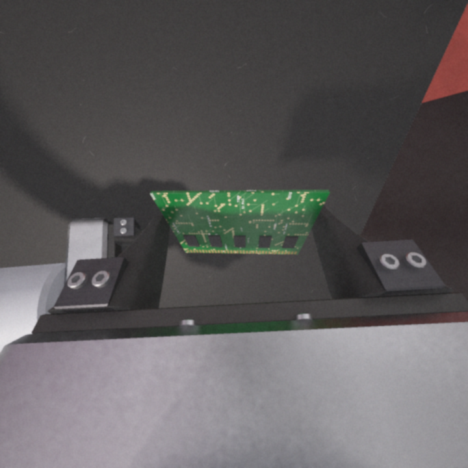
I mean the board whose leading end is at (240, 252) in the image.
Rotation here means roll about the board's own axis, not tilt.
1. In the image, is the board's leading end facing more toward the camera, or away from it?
away

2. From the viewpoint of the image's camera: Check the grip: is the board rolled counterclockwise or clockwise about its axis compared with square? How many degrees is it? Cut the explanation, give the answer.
clockwise, 5°
